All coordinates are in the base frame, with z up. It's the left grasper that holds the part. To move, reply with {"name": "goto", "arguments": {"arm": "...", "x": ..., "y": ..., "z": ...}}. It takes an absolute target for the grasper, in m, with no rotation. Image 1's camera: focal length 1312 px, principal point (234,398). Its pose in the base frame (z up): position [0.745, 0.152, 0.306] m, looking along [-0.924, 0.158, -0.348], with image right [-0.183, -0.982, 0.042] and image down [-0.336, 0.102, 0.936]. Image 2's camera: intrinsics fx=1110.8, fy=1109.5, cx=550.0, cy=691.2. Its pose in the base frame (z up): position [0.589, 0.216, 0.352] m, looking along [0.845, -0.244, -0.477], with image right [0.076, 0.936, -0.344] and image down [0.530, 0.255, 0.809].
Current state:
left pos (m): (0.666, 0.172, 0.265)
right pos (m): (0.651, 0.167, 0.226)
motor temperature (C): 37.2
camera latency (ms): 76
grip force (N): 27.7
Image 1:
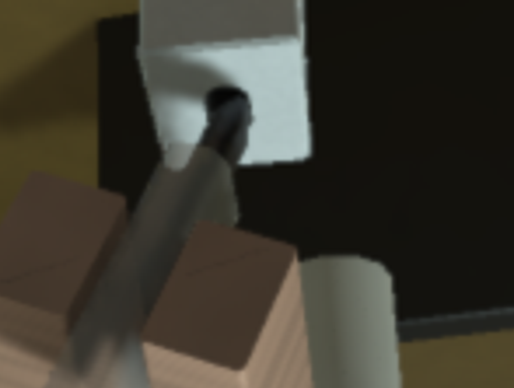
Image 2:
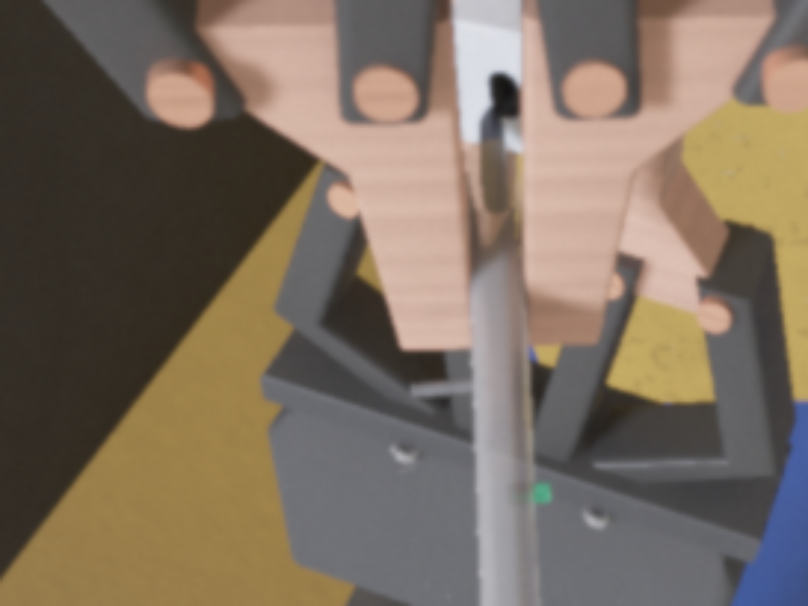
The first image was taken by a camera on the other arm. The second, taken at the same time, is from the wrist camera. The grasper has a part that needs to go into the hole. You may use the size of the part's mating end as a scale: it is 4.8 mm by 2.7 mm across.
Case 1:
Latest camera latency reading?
76 ms

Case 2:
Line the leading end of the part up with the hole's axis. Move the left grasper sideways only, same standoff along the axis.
{"name": "goto", "arguments": {"arm": "left", "x": 0.664, "y": 0.173, "z": 0.265}}

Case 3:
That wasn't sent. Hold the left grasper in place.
{"name": "goto", "arguments": {"arm": "left", "x": 0.666, "y": 0.172, "z": 0.265}}
